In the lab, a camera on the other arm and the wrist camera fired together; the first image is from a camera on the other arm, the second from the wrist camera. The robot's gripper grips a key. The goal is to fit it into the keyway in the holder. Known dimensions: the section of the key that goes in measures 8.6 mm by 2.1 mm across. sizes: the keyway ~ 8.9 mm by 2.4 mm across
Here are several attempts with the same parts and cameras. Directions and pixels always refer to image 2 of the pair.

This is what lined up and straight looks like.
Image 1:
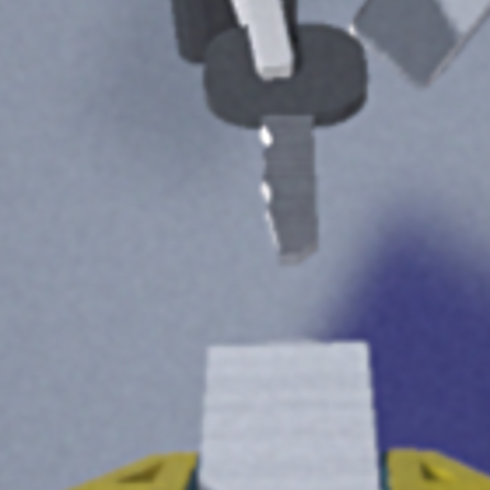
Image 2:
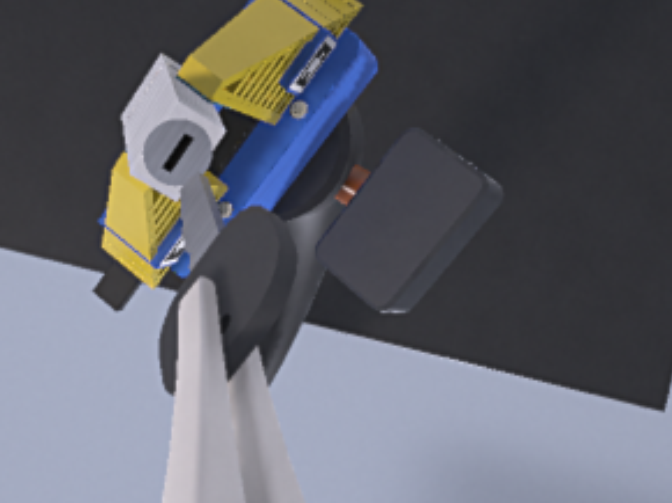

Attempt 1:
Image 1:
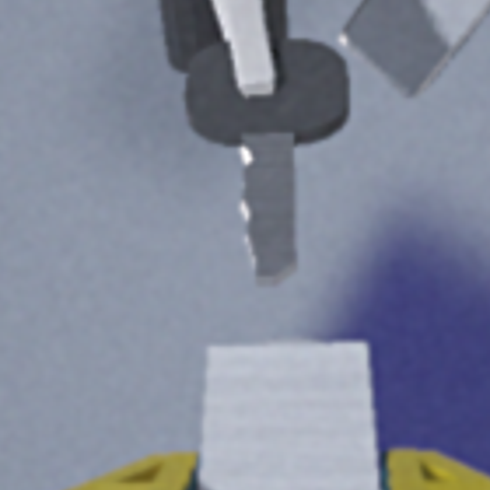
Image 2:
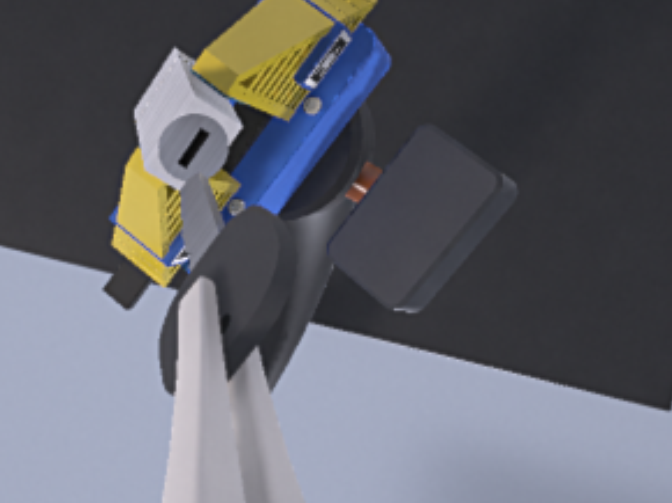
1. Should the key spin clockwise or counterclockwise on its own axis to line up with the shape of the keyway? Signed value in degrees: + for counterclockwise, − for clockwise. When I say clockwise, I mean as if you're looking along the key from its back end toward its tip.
0.0
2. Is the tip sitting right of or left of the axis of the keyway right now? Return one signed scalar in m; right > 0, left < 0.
-0.0034
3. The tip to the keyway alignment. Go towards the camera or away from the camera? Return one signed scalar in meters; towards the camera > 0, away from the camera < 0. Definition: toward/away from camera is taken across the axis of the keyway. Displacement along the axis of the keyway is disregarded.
0.0008
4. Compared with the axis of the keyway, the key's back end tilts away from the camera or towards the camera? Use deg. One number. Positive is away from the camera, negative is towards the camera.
0.0
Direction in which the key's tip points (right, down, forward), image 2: [-0.07, -0.49, 0.87]

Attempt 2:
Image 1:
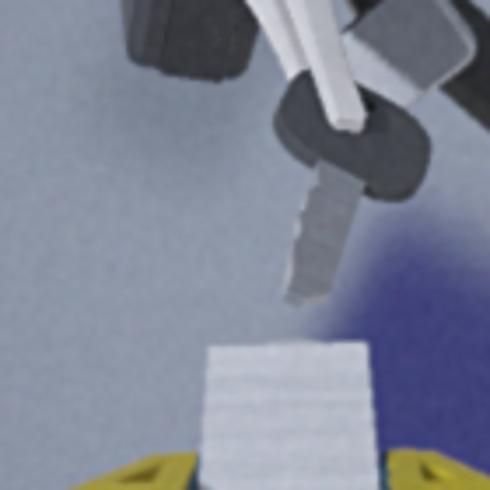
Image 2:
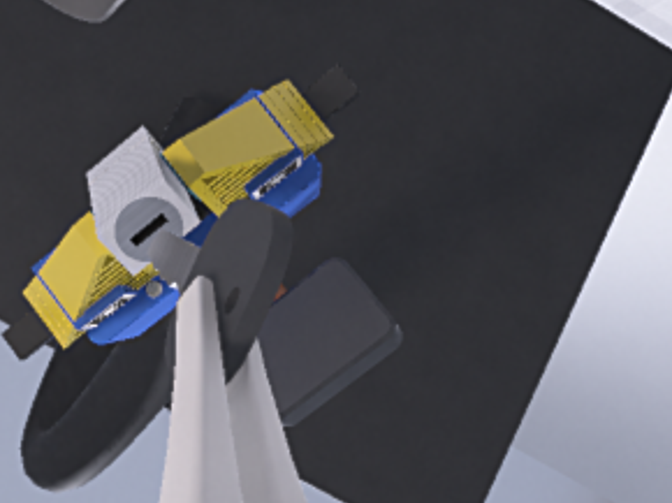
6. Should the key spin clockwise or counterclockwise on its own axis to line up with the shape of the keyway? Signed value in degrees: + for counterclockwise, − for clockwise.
-23.9
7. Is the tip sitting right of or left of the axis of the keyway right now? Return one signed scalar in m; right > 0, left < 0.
-0.0002
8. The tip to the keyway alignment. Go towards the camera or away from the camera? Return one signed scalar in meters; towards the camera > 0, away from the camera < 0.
-0.0018
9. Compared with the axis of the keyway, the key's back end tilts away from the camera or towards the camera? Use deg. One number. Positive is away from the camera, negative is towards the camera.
-12.5
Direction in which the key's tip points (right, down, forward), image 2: [-0.21, -0.21, 0.96]

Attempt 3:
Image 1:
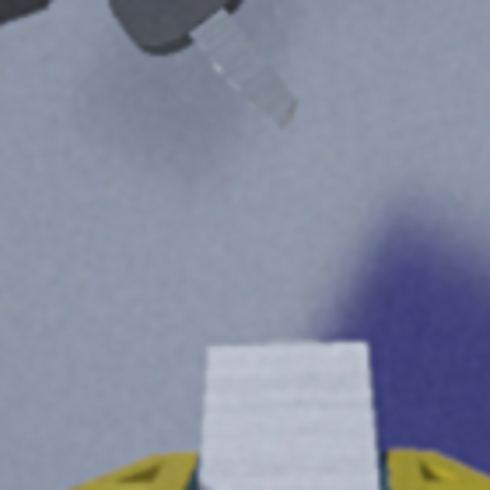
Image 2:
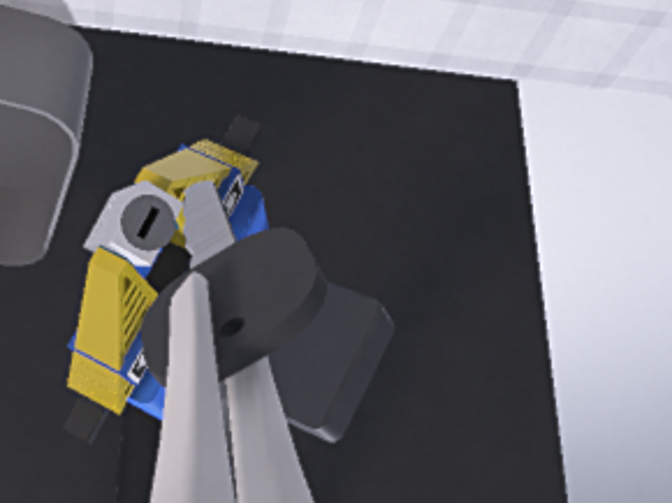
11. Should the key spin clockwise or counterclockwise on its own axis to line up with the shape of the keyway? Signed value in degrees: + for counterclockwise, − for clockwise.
24.1
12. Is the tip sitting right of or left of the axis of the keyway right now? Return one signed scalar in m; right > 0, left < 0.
-0.0065
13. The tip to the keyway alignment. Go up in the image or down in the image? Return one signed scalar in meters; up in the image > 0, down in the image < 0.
-0.0029
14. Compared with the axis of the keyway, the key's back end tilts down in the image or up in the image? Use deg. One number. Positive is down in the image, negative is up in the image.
26.1
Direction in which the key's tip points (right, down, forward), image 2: [-0.07, -0.49, 0.87]
